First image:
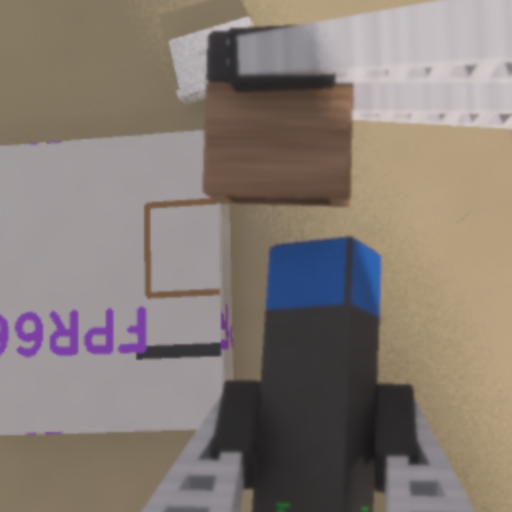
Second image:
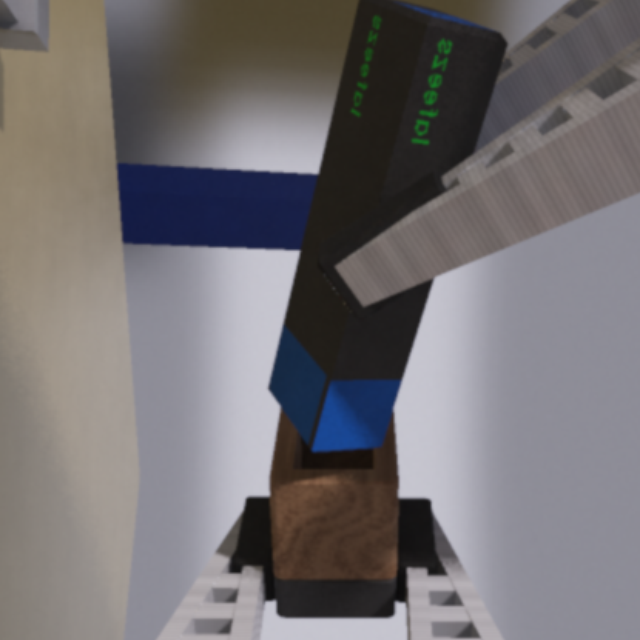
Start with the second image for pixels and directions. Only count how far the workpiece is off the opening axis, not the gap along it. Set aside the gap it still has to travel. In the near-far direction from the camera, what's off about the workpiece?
It's too near the camera.
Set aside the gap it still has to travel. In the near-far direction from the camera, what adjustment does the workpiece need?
Move it farther from the camera.
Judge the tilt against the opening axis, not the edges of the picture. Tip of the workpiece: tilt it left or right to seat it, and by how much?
Right by 14°
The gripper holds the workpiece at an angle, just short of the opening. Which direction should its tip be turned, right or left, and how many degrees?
Right, 14 degrees
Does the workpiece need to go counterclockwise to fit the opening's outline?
No
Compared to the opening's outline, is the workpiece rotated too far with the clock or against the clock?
against
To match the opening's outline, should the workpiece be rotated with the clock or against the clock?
with
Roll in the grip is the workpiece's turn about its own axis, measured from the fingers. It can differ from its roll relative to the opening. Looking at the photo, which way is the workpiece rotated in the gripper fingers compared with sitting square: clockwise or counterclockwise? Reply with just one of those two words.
counterclockwise
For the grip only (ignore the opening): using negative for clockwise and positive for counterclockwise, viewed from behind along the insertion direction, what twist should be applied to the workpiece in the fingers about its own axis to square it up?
-27°
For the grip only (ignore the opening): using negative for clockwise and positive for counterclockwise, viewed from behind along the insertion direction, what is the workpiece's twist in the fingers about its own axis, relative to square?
27°
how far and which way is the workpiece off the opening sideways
1.8 mm left
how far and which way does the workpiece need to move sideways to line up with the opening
1.8 mm right
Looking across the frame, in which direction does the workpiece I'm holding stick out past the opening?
To the left.
